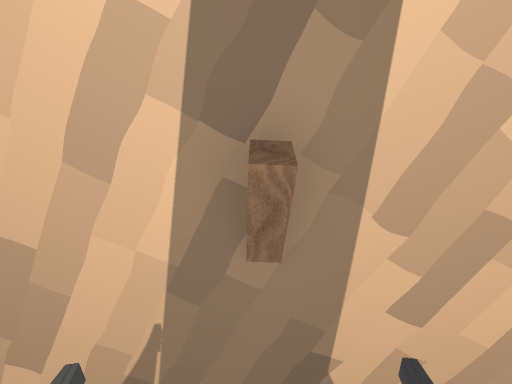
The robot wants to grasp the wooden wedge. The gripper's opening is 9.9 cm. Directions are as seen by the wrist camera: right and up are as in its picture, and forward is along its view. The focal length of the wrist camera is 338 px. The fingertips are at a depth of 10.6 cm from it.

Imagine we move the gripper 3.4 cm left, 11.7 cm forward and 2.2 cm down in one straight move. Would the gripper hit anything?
No
